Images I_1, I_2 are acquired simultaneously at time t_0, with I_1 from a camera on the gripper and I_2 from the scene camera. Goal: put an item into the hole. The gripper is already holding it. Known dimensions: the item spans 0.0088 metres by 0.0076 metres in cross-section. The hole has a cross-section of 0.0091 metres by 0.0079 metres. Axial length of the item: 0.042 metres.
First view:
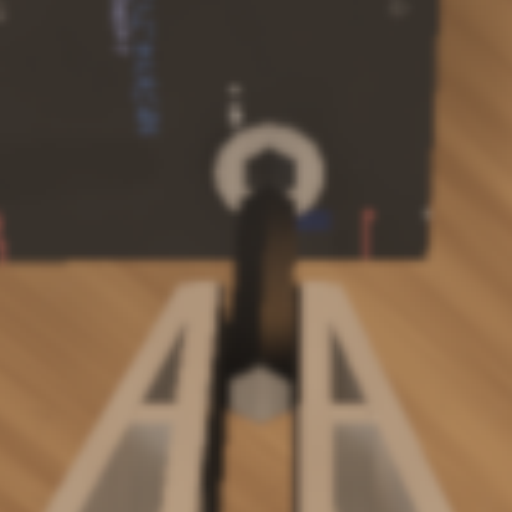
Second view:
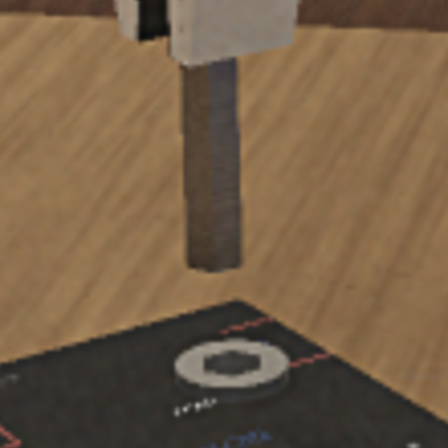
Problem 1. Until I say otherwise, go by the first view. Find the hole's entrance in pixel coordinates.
(269, 174)
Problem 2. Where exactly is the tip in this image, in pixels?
(267, 211)
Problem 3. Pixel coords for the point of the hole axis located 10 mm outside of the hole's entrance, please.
(267, 207)
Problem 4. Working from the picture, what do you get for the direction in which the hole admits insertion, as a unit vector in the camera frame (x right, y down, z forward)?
[0.00, -0.57, 0.82]
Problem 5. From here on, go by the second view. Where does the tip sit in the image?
(214, 262)
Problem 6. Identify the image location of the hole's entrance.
(231, 363)
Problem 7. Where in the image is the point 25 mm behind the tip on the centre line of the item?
(209, 86)
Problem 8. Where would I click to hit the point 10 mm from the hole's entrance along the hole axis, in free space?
(229, 294)
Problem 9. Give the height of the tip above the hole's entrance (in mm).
15.0 mm
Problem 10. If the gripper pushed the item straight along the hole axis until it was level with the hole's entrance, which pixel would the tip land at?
(218, 367)
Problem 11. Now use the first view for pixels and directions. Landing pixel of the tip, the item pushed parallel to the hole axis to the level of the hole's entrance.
(270, 160)
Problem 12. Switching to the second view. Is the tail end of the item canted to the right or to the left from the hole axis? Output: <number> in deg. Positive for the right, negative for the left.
0
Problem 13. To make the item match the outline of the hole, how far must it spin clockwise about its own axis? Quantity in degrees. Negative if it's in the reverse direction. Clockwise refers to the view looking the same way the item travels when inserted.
-2
